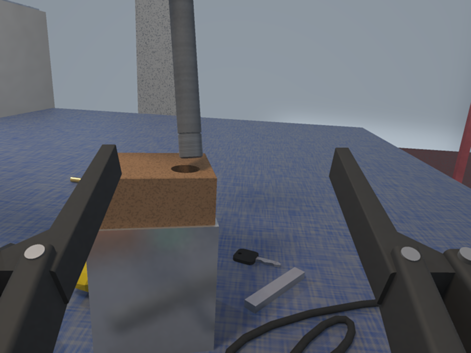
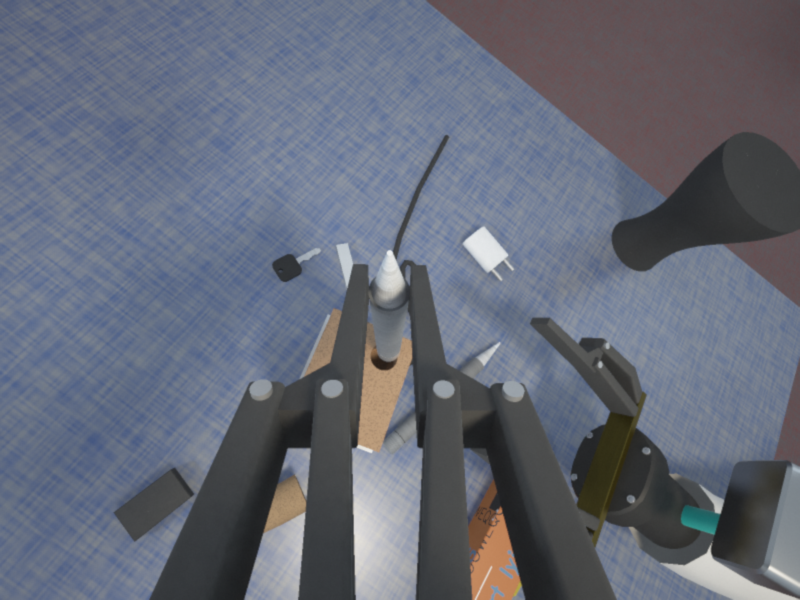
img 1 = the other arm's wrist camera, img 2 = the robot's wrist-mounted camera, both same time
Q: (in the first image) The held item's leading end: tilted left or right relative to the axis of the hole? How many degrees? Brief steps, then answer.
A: Leading end at (191, 157)
50 mm back along its center line: (185, 72)
If it were straight, that would be at (192, 70)
The difference has a component of 7.1 px left
At about 1.78 px/mm, that's 7.1 / 1.78 = 4.0 mm
Its tail end leans asin(4.0 / 50) = 5° that way, so its leading end points right
Answer: right, 5°
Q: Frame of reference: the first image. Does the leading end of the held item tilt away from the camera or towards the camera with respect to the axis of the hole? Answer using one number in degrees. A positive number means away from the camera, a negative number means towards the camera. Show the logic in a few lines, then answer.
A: If it were straight, the held item would be seen about 76° from end-on
It's seen about 88° from end-on
Its tail end leans 88 - 76 = 12° away from the camera, so its leading end points towards the camera
Answer: -12
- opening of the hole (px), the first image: (185, 168)
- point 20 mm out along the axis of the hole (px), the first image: (186, 135)
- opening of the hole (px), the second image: (384, 356)
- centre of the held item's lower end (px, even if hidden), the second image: (388, 350)
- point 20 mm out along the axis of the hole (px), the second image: (391, 352)
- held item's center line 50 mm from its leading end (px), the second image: (388, 333)
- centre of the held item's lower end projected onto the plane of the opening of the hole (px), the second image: (386, 351)
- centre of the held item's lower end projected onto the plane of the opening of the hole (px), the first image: (191, 168)
